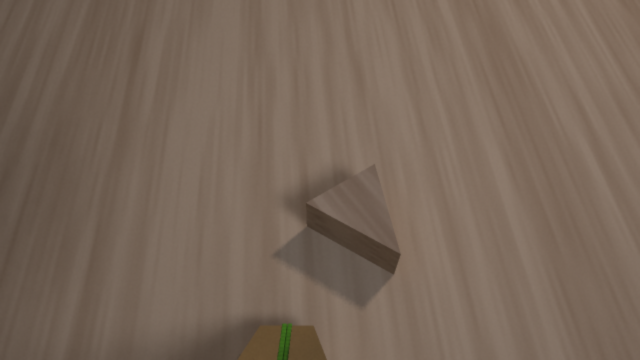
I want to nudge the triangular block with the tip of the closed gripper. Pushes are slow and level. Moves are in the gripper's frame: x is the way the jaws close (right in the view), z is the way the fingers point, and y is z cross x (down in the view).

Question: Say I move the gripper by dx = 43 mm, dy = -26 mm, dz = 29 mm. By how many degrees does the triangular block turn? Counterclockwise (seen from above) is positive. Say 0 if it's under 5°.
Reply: 52

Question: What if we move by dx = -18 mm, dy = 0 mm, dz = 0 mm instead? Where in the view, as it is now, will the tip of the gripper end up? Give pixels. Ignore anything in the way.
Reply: (232, 335)

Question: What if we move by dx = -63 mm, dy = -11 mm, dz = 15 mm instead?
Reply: (109, 284)

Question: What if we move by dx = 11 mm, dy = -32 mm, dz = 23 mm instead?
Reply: (321, 219)
